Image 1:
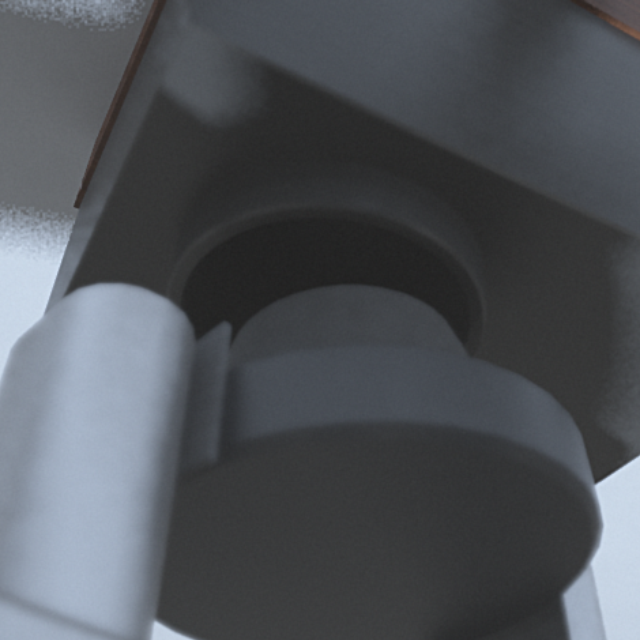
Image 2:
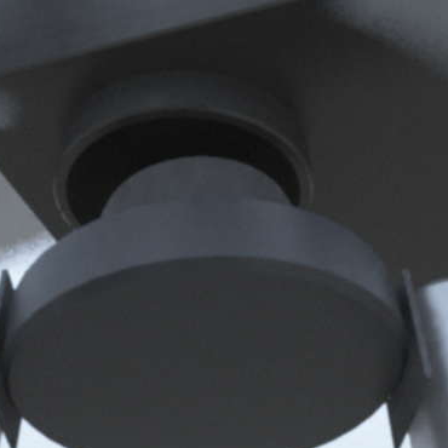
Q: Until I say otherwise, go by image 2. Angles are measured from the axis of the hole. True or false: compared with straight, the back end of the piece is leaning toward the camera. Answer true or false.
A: true

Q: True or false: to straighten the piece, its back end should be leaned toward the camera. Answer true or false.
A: false

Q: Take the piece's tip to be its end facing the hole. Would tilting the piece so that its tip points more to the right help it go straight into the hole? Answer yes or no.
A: yes

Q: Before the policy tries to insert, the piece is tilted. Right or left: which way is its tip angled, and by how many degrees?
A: Left, 3 degrees

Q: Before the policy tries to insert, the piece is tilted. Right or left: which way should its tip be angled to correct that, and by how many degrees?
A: Right, 3 degrees

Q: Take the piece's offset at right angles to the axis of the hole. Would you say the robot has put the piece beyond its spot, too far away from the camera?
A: No

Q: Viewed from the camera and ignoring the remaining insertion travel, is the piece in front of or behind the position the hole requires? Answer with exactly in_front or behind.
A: in_front

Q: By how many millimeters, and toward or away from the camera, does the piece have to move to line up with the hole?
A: 1.4 mm away from the camera.

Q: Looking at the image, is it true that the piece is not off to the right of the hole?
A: No
